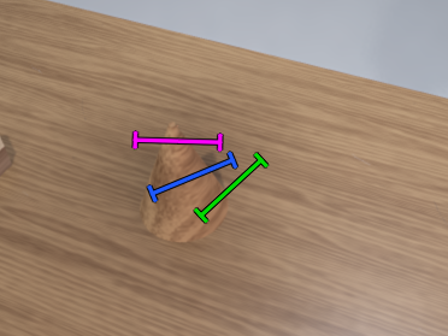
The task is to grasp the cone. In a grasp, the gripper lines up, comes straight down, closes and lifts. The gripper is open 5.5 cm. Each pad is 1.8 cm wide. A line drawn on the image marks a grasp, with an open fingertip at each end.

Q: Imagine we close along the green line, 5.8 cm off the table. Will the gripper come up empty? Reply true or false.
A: true
